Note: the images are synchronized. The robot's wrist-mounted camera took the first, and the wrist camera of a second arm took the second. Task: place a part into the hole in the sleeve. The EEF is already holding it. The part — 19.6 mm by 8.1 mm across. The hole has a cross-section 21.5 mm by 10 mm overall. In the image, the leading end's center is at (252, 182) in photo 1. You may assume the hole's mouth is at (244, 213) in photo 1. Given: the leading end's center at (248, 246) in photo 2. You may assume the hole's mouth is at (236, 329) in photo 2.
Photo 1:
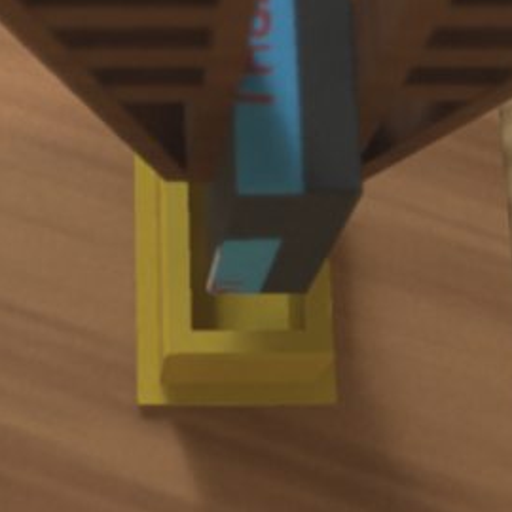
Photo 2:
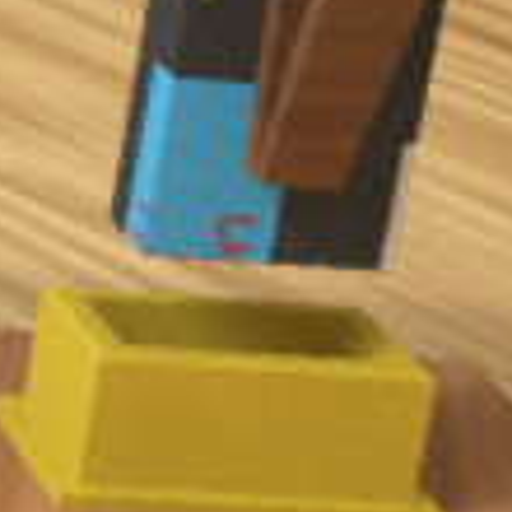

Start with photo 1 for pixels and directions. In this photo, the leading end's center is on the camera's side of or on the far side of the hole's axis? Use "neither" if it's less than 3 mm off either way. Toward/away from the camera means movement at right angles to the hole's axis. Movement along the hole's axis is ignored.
neither
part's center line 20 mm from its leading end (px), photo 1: (286, 76)
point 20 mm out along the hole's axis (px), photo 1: (273, 121)
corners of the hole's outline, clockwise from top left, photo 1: (185, 102), (294, 102), (305, 330), (191, 330)
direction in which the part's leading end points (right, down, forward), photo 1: [-0.01, 0.25, 0.97]
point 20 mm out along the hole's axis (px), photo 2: (284, 80)
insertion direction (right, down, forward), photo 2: [-0.11, 0.96, 0.26]
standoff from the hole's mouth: 6.7 mm
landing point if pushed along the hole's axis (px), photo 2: (232, 328)
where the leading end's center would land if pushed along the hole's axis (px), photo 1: (244, 210)
